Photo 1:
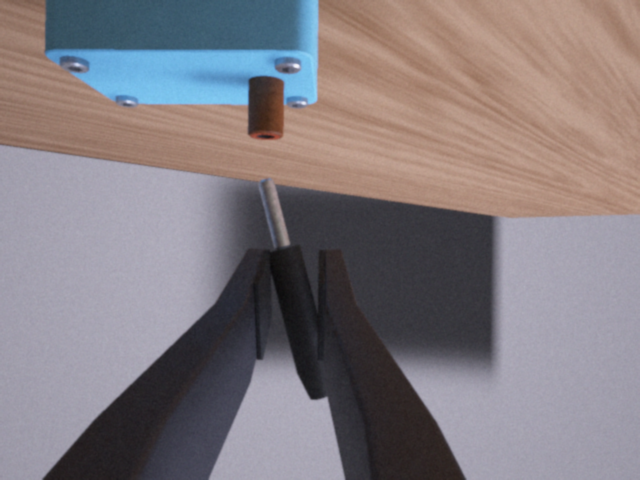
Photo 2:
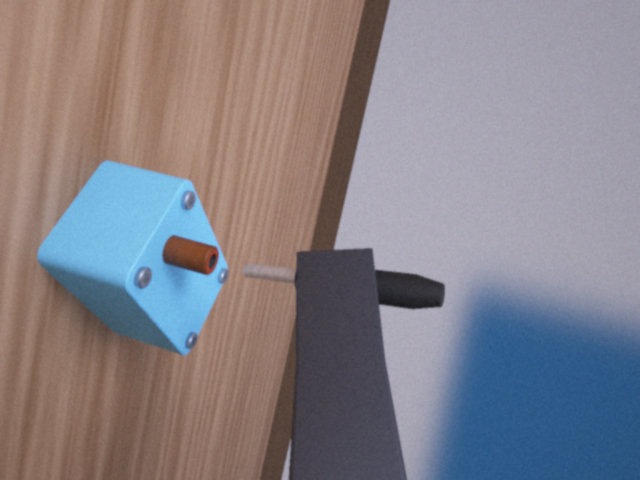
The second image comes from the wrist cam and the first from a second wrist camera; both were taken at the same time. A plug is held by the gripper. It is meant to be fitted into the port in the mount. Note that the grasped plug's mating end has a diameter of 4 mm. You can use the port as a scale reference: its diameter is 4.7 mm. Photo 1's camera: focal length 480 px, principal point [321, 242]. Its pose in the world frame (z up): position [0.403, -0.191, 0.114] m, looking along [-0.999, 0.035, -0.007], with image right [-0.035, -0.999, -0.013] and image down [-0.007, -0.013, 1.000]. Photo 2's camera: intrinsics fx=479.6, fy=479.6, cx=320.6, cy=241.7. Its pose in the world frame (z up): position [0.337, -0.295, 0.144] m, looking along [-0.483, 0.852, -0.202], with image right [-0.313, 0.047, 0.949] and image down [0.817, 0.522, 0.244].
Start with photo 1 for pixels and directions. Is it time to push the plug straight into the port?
No. Swing the plug's back end 15 deg to the left, pivoting on its leading end. Then slide it straight in.
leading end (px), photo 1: [265, 179]
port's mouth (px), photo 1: [265, 136]
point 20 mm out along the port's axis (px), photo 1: [264, 215]
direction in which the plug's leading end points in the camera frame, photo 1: [-0.25, -0.97, 0.00]
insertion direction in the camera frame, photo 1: [0.01, -1.00, 0.01]
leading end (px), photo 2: [246, 270]
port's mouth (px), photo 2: [212, 261]
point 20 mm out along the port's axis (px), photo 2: [275, 278]
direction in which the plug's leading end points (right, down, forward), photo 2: [-0.91, -0.08, 0.41]
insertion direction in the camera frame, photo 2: [-0.95, -0.24, 0.20]
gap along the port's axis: 10.9 mm
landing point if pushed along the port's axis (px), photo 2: [212, 260]
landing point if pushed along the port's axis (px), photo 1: [265, 136]
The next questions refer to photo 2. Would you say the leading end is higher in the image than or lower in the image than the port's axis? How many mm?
0.1 mm higher
